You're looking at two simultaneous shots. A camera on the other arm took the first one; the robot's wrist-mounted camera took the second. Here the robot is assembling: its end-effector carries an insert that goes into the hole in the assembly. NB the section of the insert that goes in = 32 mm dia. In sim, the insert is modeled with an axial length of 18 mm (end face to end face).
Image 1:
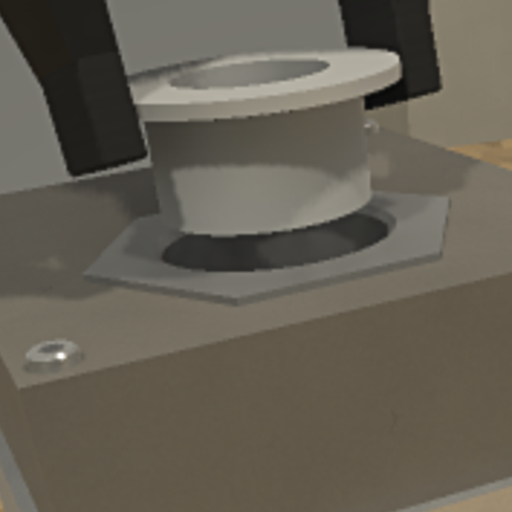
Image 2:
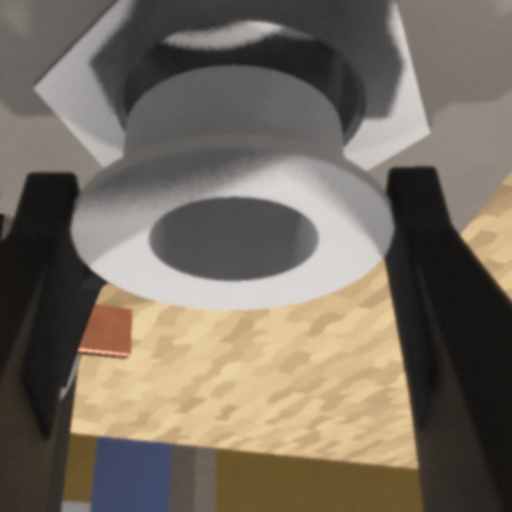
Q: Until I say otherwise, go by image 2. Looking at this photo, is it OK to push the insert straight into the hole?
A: Yes. It's lined up and straight, so slide it straight in.
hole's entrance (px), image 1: [274, 233]
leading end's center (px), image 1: [266, 204]
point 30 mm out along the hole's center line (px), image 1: [245, 9]
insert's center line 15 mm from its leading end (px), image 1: [251, 94]
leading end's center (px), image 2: [234, 138]
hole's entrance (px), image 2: [241, 112]
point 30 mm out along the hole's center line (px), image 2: [242, 291]
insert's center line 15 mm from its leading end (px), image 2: [234, 225]
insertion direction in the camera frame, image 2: [-0.03, -0.81, 0.58]
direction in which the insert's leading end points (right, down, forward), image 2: [-0.03, -0.81, 0.58]
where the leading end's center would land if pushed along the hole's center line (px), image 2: [234, 114]
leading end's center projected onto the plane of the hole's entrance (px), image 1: [271, 235]

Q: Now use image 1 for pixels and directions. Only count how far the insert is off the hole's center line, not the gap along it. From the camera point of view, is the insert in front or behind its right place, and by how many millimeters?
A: In front, 1.1 mm

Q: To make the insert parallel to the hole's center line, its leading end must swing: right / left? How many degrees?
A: 0°
